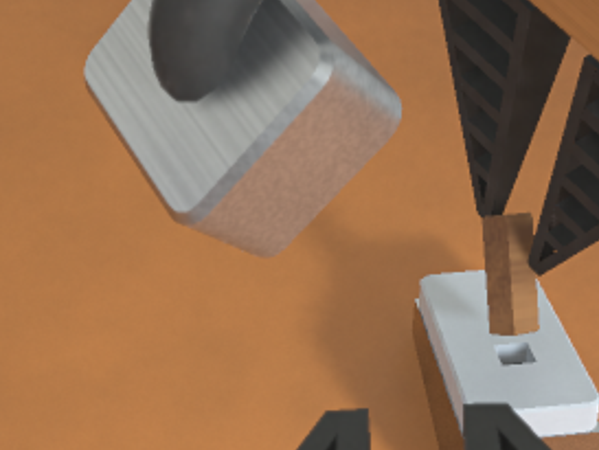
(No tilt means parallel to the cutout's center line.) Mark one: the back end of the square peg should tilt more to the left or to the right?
right
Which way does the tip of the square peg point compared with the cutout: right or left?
Right
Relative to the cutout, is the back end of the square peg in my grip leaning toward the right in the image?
No
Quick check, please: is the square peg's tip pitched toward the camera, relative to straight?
Yes
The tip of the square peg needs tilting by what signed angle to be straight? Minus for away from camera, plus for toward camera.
-27.8°
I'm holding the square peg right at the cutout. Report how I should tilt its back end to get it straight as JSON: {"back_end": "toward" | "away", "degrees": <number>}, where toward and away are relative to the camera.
{"back_end": "toward", "degrees": 27.8}
